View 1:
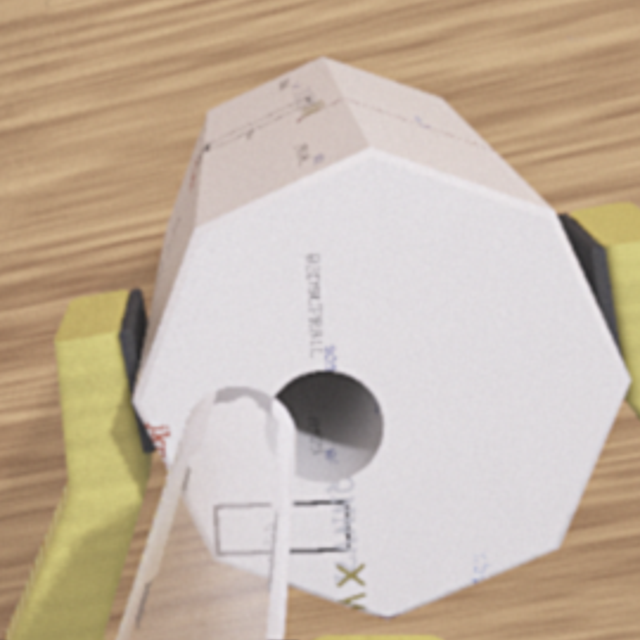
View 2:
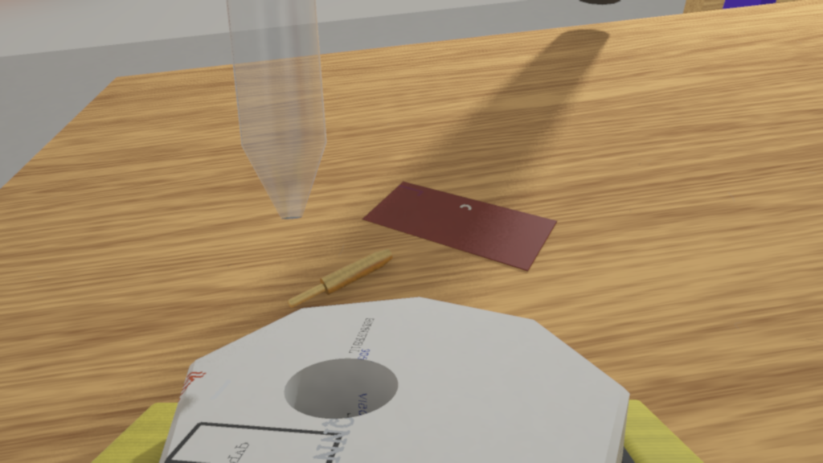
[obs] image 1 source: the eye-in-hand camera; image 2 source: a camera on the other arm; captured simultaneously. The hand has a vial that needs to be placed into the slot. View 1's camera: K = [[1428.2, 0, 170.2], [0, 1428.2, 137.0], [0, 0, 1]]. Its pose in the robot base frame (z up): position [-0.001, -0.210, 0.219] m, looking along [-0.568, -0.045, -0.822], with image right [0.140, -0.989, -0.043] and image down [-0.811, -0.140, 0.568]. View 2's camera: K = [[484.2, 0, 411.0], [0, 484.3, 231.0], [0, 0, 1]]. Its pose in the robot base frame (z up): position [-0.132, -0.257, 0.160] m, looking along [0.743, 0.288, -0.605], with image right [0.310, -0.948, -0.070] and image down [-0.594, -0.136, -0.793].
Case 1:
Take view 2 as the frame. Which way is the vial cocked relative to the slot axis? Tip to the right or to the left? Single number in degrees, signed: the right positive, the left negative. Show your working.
Tip at [291, 217]
20 mm back along its center line: [275, 41]
If it were straight, that would be at [282, 39]
The difference has a component of 7.9 px to the left
At about 9.3 px/mm, that's 7.9 / 9.3 = 0.8 mm
Its back end leans asin(0.8 / 20) = 2° that way, so its tip points to the right
Final answer: 2
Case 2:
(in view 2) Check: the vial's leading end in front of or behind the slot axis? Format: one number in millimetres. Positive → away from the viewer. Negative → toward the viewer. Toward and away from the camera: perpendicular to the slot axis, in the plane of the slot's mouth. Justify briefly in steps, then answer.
View 2: tip at [291, 217], slot at [342, 385]
View 1: tip at [245, 409], slot at [324, 426]
Let g be the gap along the axis, d the offset away from view 2's camera, and s the offset to the right in view 2
s ≈ -4.8 mm
In view 2 it looks 19.4 mm out along the axis: 0.86 g + 0.5 d + 0.03 s = 19.4
In view 1 it looks -2.5 mm out along the axis: 0.37 g - 0.91 d - 0.18 s = -2.5
Solving: g = 16.6 mm, d = 10.5 mm
Final answer: 10.5
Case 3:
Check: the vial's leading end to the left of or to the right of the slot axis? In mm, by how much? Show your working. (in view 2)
Tip at [291, 217], slot at [342, 385]
Gap along the axis ≈ 16.6 mm
Pushed straight in, it lands at [298, 346]
Its miss has a component of 42.0 px to the left
Scale that way ≈ 8.69 px/mm
Offset = 42.0 / 8.69 = 4.8 mm
Final answer: left, 4.8 mm
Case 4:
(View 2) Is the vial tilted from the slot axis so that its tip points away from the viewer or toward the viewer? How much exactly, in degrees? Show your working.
If it were straight, the vial would be seen about 79° from end-on
It's seen about 83° from end-on
Its back end leans 83 - 79 = 4° away from the viewer, so its tip points toward the viewer
Final answer: toward, 4°
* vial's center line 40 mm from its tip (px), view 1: [208, 606]
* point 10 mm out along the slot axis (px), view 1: [331, 465]
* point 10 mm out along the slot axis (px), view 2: [339, 298]
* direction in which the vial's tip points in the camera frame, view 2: [0.05, 0.99, 0.16]
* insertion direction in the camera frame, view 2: [-0.01, 0.97, 0.22]
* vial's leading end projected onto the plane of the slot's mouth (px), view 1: [243, 351]
